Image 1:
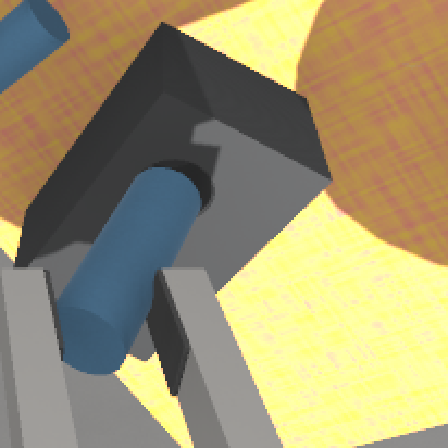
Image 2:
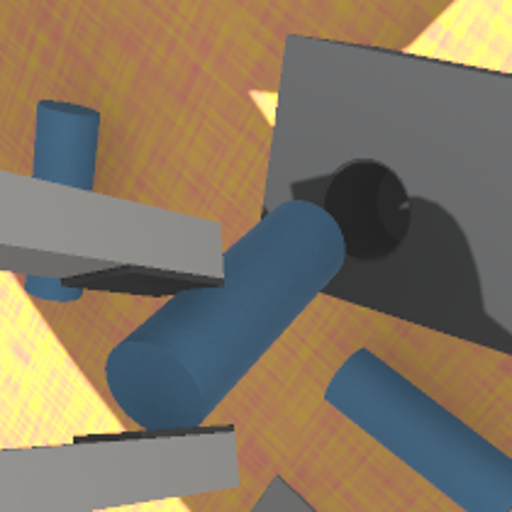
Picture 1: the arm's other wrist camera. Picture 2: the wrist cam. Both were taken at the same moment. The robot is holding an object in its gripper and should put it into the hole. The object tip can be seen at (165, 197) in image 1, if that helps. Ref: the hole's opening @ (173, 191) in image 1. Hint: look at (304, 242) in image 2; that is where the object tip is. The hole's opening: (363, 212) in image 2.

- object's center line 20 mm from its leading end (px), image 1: (135, 249)
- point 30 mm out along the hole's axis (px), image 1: (176, 278)
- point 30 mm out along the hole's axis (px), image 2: (273, 229)
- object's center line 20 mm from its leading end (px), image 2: (250, 295)
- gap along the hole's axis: 11 mm
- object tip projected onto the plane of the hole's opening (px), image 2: (336, 235)
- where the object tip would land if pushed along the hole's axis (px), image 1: (164, 167)
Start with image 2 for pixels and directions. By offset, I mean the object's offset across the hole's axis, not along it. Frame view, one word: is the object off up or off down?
down
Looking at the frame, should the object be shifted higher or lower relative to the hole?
Higher
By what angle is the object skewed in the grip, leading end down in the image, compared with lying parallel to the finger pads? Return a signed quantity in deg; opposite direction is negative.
-31.4
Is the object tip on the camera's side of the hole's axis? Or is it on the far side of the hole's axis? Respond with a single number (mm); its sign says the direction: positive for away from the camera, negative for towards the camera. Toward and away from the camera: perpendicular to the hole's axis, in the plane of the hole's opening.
6
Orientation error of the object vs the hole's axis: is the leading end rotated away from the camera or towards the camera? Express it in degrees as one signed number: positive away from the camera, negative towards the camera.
0.1
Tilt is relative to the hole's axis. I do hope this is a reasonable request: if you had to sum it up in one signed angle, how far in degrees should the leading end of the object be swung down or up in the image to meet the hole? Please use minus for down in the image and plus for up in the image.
-17.5°
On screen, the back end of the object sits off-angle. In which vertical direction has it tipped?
Down
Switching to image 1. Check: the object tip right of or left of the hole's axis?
left
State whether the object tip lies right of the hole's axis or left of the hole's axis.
left
